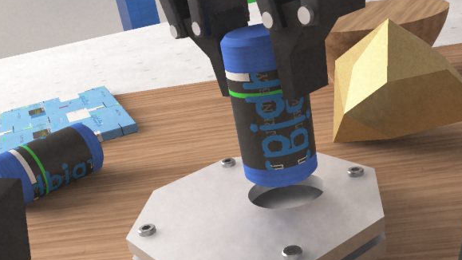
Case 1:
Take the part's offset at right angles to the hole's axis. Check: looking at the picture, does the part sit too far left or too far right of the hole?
Too far left

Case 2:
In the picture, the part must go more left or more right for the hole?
More right
